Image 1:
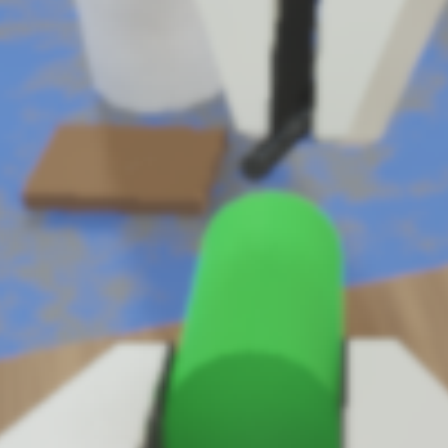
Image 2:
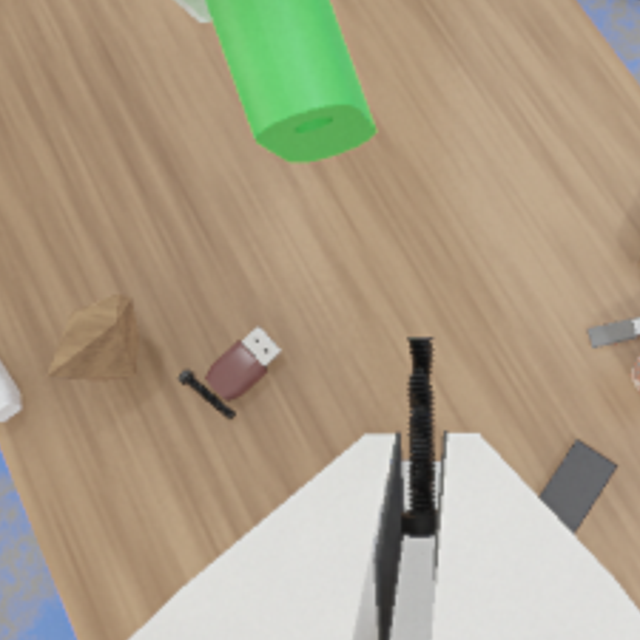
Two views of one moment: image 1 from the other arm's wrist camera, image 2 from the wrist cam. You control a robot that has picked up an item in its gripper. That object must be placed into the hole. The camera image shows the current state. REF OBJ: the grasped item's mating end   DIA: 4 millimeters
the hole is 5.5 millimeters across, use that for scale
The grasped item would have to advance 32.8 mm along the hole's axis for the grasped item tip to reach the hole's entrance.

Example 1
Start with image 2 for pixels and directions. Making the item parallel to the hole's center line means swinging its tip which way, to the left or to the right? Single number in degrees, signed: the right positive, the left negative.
-18.9
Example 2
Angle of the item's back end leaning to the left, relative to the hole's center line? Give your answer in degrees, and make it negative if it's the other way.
+18.9
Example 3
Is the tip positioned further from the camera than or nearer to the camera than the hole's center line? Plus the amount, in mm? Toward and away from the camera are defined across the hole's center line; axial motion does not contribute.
Further, 2.5 mm
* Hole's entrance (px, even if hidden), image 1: (265, 259)
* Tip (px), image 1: (252, 169)
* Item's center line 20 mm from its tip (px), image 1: (306, 116)
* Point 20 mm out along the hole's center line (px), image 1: (274, 186)
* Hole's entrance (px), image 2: (314, 124)
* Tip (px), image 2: (420, 337)
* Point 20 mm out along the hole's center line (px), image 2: (362, 259)
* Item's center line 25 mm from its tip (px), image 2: (422, 515)
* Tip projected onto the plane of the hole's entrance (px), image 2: (342, 120)
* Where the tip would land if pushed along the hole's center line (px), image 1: (232, 284)
